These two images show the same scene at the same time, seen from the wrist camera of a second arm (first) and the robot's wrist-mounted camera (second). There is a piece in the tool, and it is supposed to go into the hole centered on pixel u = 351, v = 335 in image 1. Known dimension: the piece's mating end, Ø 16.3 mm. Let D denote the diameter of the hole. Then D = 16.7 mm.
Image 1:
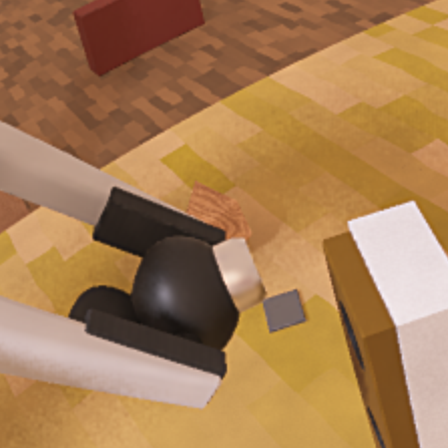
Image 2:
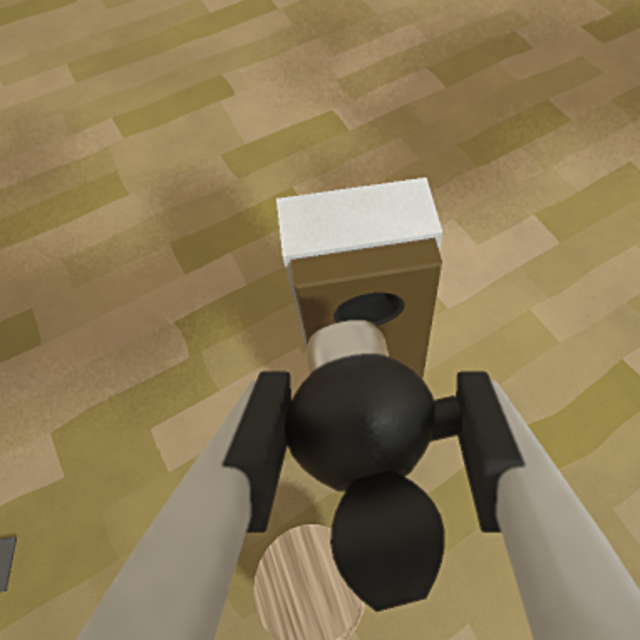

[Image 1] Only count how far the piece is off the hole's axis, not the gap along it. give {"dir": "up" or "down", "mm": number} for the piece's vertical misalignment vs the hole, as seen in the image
{"dir": "up", "mm": 22.8}
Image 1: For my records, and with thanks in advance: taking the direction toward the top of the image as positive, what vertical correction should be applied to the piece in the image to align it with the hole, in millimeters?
-22.8 mm
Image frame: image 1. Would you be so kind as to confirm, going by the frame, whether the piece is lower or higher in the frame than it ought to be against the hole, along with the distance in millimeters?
Higher, 22.8 mm
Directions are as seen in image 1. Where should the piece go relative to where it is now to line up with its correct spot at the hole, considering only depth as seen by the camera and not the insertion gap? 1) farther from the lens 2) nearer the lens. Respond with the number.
1
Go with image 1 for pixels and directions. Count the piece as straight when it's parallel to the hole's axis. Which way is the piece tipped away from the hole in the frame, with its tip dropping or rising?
rising
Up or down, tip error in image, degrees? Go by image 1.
Up 5°
